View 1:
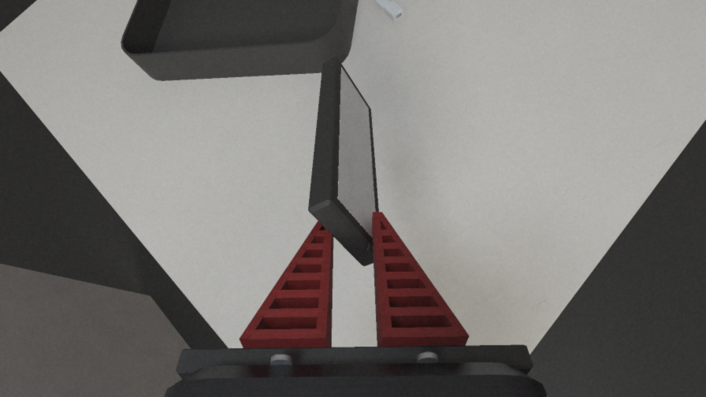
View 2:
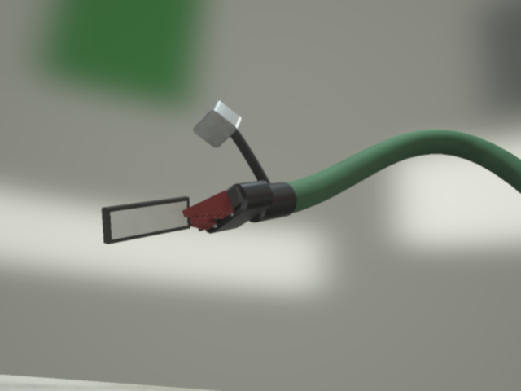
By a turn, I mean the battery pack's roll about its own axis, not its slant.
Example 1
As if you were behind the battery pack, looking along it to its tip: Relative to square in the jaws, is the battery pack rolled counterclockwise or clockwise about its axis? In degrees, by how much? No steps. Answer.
30° counterclockwise
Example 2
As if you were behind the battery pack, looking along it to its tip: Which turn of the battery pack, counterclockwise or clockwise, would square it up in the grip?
clockwise
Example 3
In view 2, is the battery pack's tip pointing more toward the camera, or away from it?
toward
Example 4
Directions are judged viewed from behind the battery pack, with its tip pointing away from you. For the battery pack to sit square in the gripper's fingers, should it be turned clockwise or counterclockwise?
clockwise
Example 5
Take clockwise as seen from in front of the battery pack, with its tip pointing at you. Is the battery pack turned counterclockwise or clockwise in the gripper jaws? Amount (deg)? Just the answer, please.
30° clockwise
